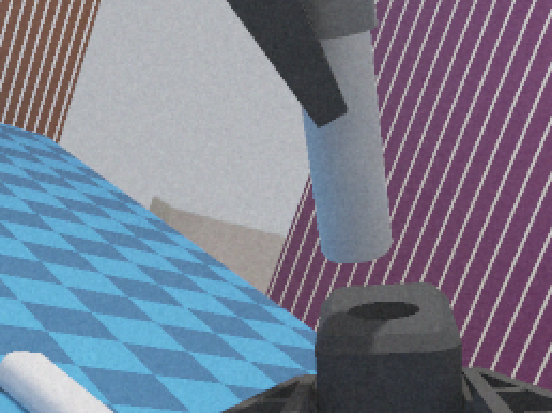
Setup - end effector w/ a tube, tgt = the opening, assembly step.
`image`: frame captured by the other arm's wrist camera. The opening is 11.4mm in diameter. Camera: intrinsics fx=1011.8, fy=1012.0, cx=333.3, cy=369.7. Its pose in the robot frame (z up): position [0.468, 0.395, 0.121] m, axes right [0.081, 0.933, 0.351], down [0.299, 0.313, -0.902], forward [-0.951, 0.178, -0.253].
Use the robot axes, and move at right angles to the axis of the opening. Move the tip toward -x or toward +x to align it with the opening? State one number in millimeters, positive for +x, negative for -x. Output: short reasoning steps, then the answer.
Move to the right ≈ 3.6 mm, along [0.10, 0.91, 0.41]
Move further from the camera ≈ 1.6 mm, along [-0.99, 0.10, 0.04]
x: 3.6 × 0.1 + 1.6 × -0.99 = -1.2 mm
Answer: -1.2
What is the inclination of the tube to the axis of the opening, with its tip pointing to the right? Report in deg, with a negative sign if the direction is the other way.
4
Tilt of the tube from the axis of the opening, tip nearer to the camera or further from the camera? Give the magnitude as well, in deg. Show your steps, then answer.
If it were straight, the tube would be seen about 79° from end-on
It's seen about 69° from end-on
Its rear end leans 79 - 69 = 10° nearer to the camera, so its tip points further from the camera
Answer: 10° further
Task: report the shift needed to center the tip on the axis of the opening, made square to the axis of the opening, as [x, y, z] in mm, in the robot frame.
[-1.2, 3.4, 1.5]
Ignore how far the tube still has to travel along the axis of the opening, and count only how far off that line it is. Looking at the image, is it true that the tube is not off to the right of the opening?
Yes
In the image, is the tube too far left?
Yes
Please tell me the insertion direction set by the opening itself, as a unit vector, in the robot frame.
[0.00, 0.41, -0.91]
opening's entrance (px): [383, 310]
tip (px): [357, 251]
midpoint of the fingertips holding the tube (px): [330, 104]
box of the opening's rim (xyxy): [347, 301, 419, 319]
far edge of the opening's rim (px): [382, 301]
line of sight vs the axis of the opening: 76°
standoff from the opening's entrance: 9.9 mm
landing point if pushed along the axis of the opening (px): [360, 314]
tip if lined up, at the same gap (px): [380, 248]
